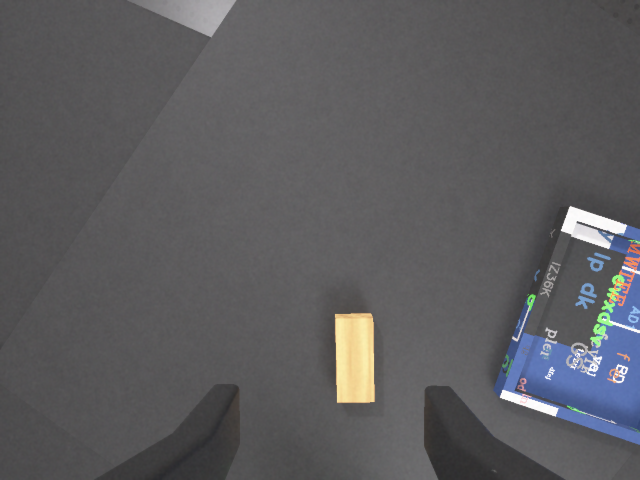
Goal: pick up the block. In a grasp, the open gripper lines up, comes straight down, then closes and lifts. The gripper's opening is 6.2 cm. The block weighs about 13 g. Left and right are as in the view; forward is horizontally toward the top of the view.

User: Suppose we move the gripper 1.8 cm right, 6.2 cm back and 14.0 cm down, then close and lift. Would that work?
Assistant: Yes
